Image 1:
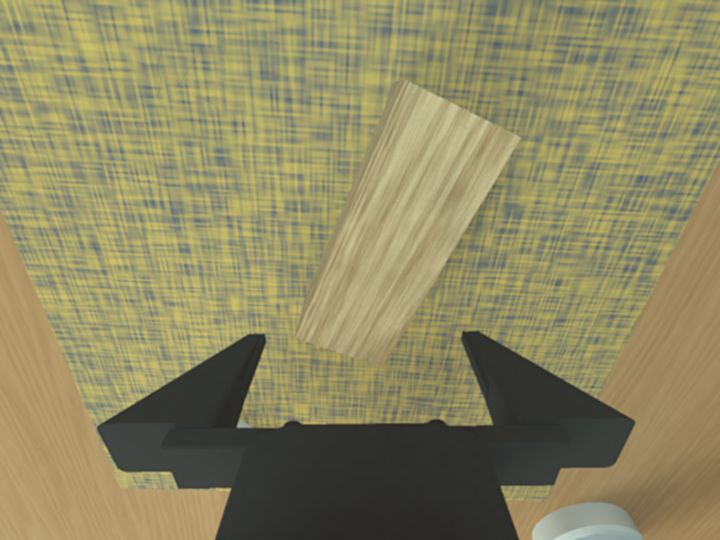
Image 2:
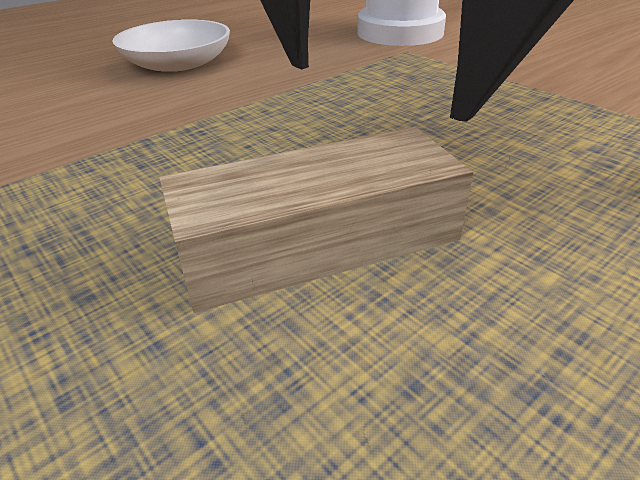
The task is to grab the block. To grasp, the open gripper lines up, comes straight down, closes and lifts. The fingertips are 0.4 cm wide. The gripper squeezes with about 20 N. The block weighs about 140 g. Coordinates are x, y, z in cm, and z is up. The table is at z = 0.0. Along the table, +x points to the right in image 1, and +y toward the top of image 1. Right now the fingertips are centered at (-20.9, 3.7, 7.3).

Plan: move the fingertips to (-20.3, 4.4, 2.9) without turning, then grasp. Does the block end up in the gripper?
Yes.

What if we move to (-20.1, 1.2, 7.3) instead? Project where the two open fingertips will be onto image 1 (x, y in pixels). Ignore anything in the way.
(291, 385) and (471, 383)

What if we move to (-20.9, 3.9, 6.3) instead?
(270, 319) and (456, 316)
